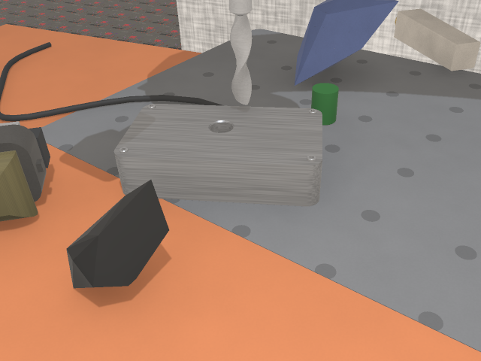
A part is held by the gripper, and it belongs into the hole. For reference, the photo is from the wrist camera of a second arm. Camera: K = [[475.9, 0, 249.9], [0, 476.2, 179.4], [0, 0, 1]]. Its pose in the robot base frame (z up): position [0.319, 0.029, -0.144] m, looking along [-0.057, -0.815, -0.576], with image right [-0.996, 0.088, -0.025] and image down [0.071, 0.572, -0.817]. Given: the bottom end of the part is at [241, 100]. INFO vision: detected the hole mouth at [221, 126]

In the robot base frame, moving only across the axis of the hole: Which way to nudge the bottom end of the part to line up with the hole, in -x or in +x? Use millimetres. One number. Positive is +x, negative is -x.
+13.0

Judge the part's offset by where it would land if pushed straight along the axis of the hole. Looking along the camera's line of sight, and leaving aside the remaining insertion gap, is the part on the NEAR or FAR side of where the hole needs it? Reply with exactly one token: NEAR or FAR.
FAR

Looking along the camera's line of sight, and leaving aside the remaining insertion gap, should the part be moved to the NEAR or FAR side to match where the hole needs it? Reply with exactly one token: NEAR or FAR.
NEAR

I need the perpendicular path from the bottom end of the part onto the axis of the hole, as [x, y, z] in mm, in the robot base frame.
[13.0, 18.4, 0.0]

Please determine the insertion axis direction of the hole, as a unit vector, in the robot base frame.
[0.00, 0.00, -1.00]

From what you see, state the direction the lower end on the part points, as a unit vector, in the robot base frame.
[0.02, -0.12, -0.99]

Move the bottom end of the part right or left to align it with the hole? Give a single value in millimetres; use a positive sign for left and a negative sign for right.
+12.4

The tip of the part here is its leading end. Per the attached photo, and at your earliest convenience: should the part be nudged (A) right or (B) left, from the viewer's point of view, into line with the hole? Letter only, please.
B

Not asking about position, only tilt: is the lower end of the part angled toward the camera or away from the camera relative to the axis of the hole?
Away
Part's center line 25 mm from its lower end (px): [241, 61]
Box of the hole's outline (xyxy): [209, 121, 233, 132]
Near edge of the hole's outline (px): [221, 132]
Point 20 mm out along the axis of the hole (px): [219, 93]
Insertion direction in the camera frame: [0.03, 0.82, 0.58]
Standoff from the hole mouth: 6.4 mm
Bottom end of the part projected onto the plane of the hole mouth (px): [242, 110]
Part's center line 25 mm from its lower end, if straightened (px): [240, 58]
